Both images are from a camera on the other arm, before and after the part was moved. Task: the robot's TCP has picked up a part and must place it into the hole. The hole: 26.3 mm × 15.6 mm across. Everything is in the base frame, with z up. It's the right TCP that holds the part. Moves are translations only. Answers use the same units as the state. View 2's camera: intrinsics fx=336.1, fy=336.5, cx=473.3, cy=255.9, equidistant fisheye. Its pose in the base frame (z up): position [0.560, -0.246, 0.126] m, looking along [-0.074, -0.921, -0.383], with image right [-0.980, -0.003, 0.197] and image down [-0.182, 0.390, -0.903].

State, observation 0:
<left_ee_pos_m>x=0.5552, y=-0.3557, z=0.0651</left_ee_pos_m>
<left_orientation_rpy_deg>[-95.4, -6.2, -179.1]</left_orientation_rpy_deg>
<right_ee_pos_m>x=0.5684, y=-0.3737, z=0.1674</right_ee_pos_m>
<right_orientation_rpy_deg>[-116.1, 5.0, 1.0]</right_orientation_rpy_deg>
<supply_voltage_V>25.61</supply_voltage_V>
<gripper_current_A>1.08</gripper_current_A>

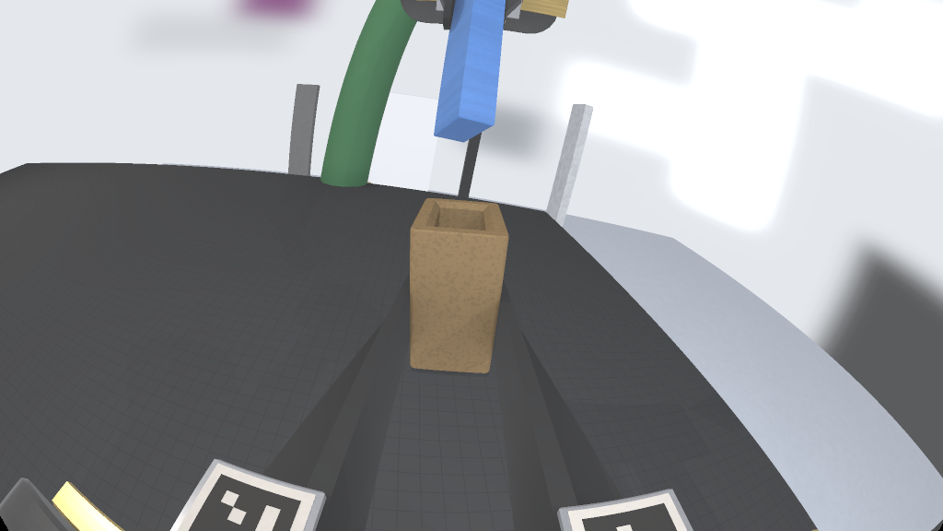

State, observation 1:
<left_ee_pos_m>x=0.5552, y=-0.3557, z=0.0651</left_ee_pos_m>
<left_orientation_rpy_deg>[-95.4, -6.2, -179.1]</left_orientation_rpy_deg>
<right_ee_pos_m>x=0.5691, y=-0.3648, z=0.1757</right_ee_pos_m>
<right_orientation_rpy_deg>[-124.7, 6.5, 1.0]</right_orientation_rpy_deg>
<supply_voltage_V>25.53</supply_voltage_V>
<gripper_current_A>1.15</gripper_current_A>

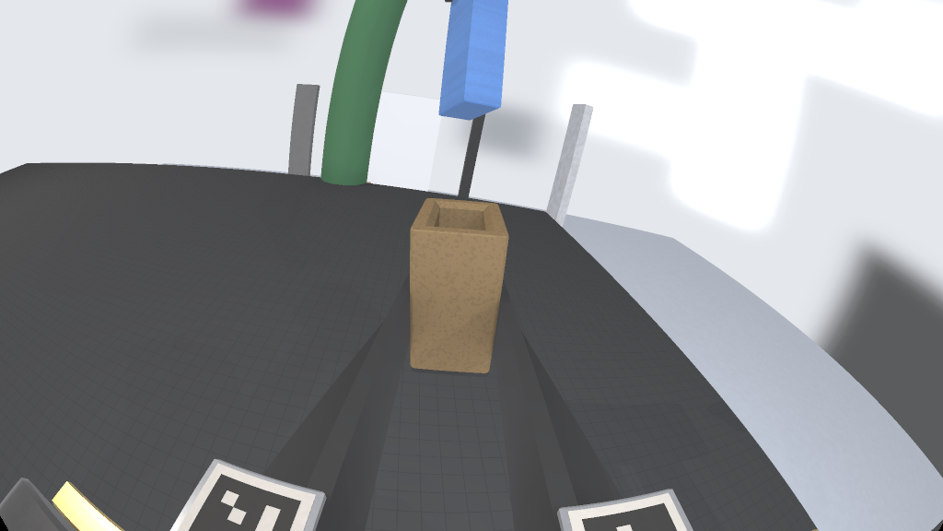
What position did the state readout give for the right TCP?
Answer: x=0.5691, y=-0.3648, z=0.1757
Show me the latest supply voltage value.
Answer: 25.53 V
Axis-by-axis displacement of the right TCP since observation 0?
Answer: x=0.0007, y=0.0089, z=0.0083
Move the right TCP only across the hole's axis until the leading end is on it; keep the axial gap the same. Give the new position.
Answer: x=0.5682, y=-0.3590, z=0.1758
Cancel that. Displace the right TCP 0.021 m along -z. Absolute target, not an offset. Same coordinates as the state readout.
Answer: x=0.5691, y=-0.3648, z=0.1547
